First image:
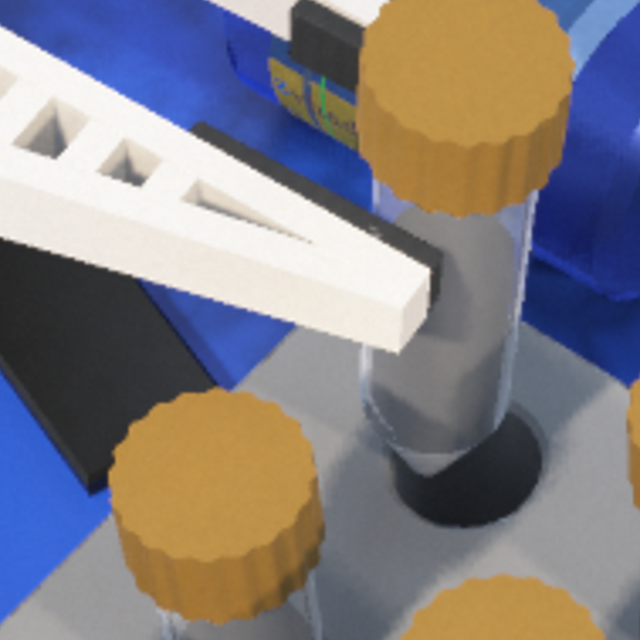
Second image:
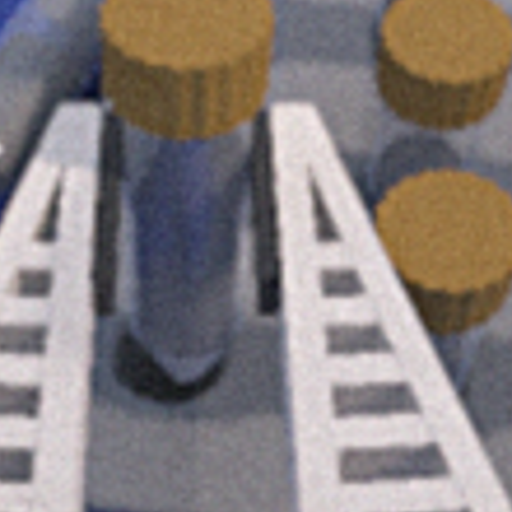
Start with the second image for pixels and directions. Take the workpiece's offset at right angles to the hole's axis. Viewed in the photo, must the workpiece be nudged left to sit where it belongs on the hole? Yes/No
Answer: Yes
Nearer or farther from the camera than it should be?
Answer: nearer
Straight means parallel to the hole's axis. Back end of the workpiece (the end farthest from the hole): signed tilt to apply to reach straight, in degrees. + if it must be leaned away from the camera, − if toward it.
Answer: -7°
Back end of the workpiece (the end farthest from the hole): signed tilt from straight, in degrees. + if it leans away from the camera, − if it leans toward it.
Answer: 7°
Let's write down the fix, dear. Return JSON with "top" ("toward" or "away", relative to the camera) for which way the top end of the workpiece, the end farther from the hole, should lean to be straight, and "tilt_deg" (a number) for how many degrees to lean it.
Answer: {"top": "toward", "tilt_deg": 7}
